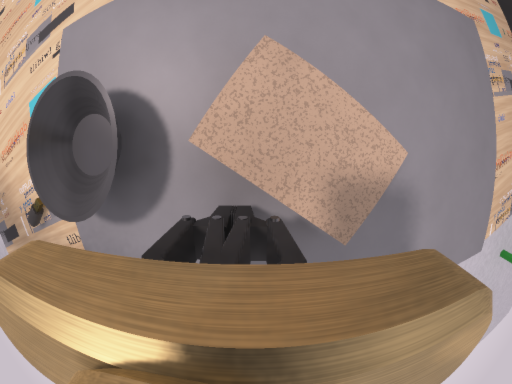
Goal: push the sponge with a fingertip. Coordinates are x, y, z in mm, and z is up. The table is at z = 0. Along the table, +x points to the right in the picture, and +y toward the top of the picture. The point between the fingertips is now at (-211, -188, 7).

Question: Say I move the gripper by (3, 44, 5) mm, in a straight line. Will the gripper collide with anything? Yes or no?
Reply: Yes
